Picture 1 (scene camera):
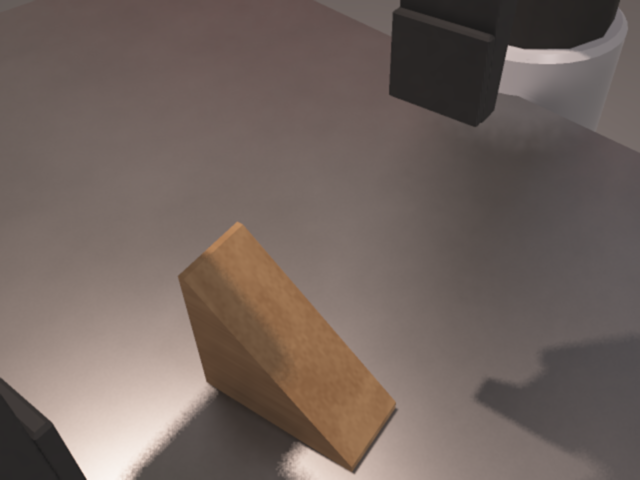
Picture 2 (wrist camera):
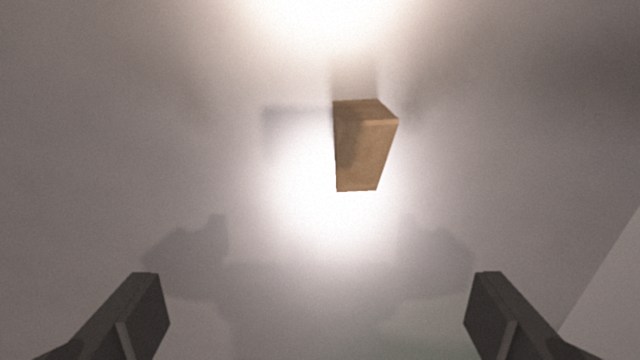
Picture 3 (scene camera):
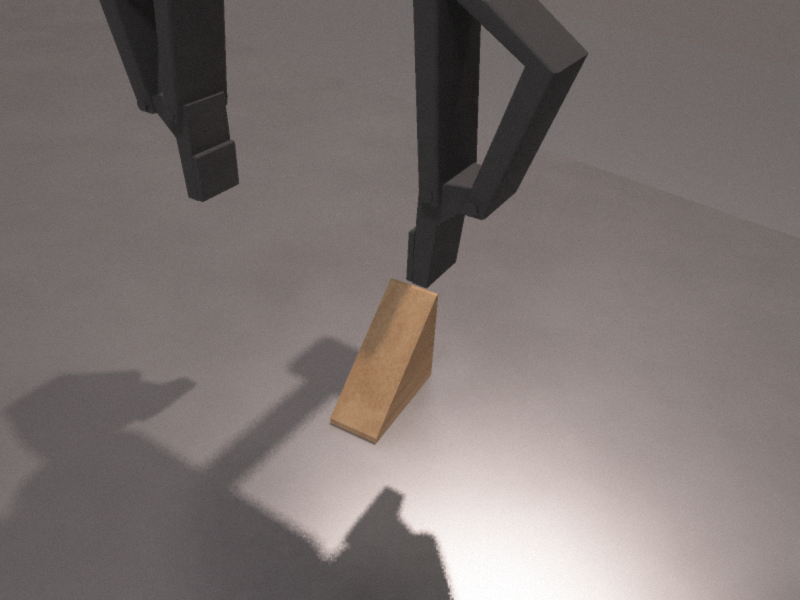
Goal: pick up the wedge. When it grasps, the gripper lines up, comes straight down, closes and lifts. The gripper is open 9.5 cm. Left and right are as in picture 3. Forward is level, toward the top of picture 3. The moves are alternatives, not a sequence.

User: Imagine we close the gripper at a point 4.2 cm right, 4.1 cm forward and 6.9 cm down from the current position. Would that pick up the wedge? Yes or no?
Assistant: No

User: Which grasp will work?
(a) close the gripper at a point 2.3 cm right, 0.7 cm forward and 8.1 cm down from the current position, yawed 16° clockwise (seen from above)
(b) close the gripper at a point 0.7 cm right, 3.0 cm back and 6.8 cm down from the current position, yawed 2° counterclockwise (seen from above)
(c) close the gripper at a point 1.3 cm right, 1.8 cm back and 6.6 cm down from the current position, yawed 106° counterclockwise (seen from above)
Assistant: (a)

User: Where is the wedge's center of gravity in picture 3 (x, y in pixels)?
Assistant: [392, 361]

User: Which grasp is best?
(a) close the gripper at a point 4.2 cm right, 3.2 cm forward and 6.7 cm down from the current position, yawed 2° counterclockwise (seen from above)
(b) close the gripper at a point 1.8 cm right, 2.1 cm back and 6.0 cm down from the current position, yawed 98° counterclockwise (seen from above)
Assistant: (a)

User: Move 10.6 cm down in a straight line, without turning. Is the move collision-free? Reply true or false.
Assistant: false

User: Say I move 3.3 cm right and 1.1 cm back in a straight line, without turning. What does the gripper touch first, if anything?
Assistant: Nothing

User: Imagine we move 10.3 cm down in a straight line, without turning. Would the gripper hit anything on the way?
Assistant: Yes.
